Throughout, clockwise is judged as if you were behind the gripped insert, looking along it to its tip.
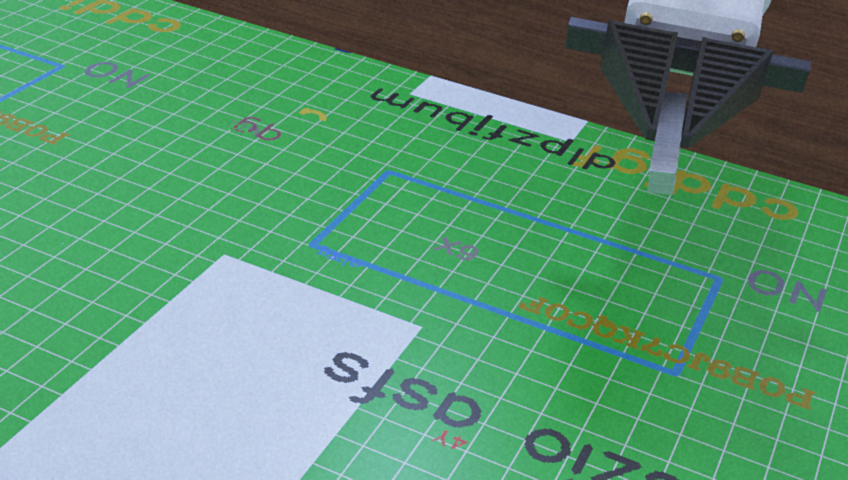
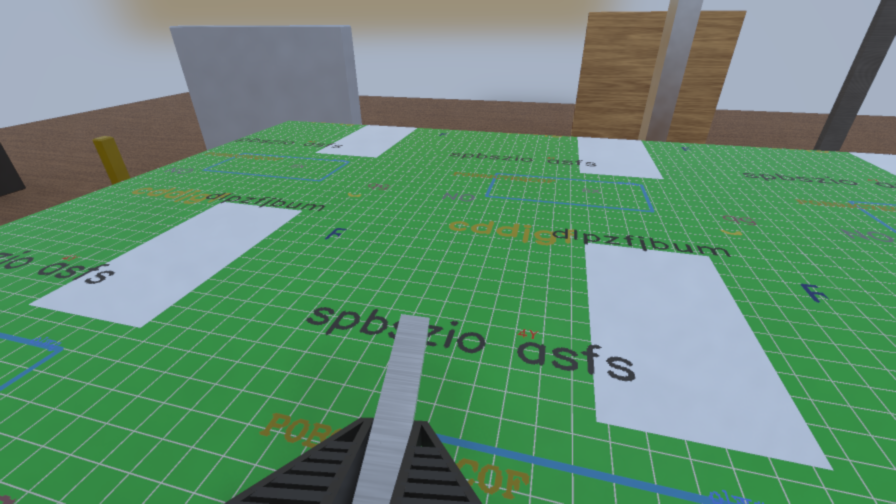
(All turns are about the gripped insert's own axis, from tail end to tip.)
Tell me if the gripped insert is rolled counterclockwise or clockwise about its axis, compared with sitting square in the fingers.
Clockwise
